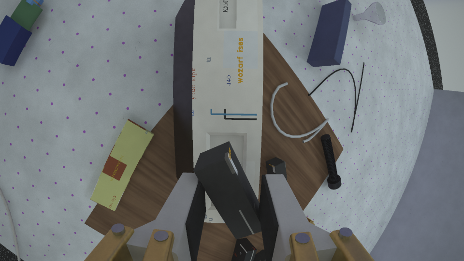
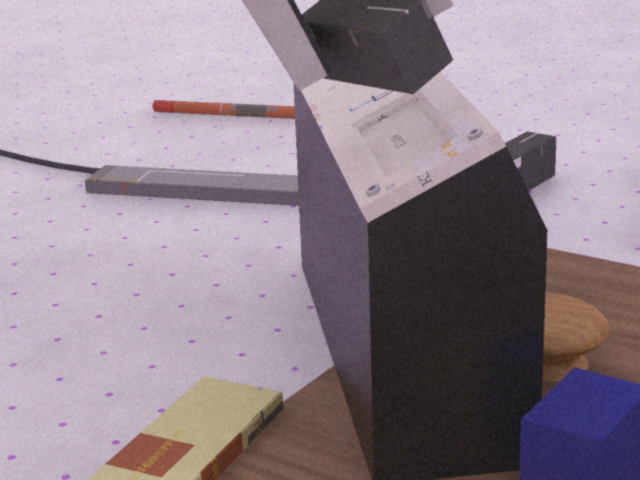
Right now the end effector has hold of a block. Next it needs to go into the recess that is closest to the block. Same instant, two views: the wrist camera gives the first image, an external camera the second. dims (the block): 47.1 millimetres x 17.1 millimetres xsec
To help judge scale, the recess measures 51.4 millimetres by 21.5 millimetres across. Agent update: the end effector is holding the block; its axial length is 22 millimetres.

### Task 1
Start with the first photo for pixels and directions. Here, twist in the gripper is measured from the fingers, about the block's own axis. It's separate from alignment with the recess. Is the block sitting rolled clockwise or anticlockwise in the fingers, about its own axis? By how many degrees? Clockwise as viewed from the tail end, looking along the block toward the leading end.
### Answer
25 degrees anticlockwise

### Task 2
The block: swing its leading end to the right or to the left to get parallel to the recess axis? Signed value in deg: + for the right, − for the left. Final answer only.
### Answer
1

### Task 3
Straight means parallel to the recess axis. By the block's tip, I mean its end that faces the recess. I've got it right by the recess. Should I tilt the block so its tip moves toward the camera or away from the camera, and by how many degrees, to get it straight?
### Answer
Tip away from the camera, 6°

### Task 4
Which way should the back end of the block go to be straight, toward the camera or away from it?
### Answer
Toward the camera, by 6°.

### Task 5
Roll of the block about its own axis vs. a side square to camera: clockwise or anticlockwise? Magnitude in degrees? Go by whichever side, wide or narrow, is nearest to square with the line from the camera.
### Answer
25 degrees anticlockwise

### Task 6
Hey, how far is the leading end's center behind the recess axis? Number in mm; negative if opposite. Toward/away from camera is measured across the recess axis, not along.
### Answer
-2.8

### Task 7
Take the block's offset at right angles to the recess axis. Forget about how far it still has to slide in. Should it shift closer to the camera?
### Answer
No

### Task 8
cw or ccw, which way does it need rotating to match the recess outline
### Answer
cw

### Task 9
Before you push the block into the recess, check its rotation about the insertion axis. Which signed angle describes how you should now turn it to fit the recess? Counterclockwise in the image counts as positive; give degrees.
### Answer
-25°
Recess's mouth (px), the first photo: (226, 174)
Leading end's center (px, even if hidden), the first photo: (232, 182)
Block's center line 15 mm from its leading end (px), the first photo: (232, 197)
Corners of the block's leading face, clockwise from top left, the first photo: (201, 153), (228, 142), (260, 206), (236, 214)
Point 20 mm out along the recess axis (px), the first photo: (224, 187)
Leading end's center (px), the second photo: (385, 70)
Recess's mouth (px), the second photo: (399, 130)
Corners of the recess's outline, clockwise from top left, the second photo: (354, 124), (413, 91), (451, 137), (384, 174)
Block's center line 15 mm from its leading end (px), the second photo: (363, 28)
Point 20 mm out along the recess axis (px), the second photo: (370, 74)
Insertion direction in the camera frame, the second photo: [0.47, 0.80, 0.38]
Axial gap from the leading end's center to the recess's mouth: 17.8 mm
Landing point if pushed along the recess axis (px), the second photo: (411, 120)
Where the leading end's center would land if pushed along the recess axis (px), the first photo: (233, 170)
